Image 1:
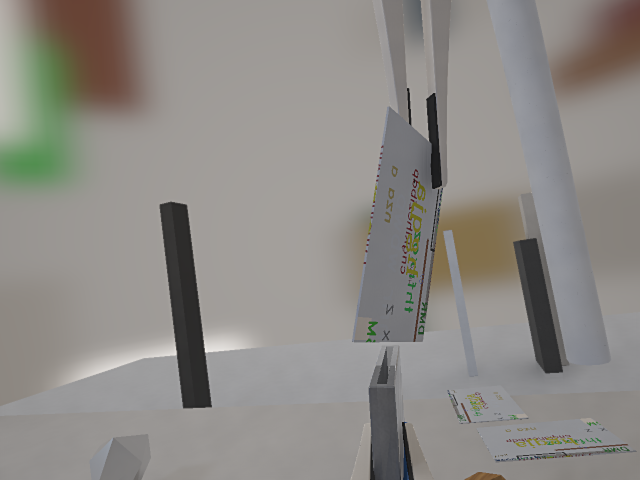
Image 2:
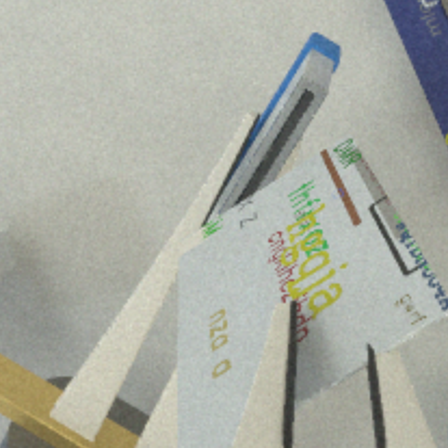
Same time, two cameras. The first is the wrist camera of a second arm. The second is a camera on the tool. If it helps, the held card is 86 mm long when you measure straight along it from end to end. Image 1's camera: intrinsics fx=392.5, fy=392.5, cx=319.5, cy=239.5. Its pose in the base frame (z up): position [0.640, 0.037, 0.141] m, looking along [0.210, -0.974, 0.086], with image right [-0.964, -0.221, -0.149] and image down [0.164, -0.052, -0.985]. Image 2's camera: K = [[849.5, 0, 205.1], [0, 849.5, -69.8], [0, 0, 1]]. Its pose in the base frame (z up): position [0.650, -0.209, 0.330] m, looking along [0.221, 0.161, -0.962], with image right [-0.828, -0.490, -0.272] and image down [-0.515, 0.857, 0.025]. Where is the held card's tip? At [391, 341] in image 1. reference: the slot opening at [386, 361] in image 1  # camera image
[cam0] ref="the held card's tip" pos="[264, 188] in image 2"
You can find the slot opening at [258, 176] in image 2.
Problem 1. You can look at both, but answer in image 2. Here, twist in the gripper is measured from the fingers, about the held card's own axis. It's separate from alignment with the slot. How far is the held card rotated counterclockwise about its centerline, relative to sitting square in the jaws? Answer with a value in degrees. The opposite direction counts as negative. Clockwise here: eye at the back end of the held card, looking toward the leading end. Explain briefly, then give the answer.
Across its leading end, its midline runs from [183, 240] to [346, 137]
Square in the fingers, that would run from [168, 194] to [360, 183]
So it's rolled about 30° counterclockwise
Answer: 30

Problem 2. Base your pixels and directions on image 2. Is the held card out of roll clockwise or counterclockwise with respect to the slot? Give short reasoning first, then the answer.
Across its leading end, its midline runs from [183, 240] to [346, 137]
Matched to the slot, that would run from [216, 269] to [313, 106]
So it's rolled about 27° clockwise
Answer: Clockwise

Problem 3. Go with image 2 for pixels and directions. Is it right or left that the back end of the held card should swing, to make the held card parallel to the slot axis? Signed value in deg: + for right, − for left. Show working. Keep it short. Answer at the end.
Leading end at [264, 188]
50 mm back along its center line: [288, 284]
If it were straight, that would be at [234, 278]
The difference has a component of 53.0 px right
At about 4.92 px/mm, that's 53.0 / 4.92 = 10.8 mm
Its back end leans asin(10.8 / 50) = 12° that way, so its leading end points left
Answer: -12
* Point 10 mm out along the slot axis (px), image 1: [384, 335]
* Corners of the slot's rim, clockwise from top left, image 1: [386, 346], [393, 346], [386, 383], [376, 383]
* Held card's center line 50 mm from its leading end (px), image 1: [409, 218]
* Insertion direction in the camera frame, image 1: [0.06, 1.00, -0.06]
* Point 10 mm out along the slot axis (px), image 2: [253, 190]
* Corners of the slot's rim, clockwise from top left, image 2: [305, 88], [315, 95], [213, 261], [203, 254]
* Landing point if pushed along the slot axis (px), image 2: [268, 178]
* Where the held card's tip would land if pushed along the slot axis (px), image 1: [393, 361]
